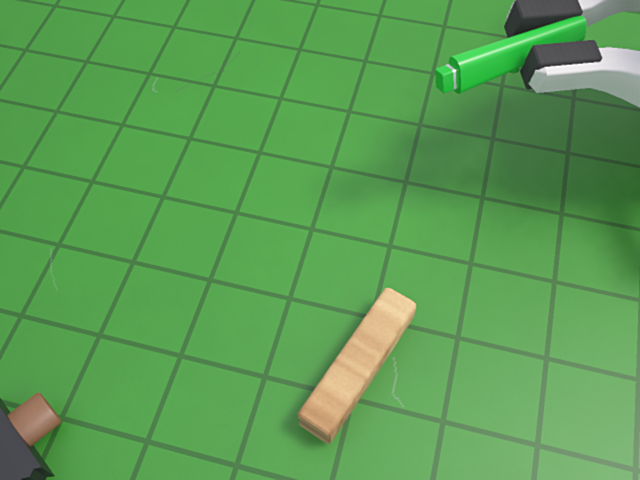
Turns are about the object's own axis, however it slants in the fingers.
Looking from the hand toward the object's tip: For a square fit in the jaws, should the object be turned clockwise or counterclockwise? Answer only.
counterclockwise
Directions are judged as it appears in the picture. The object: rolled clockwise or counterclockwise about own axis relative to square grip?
counterclockwise
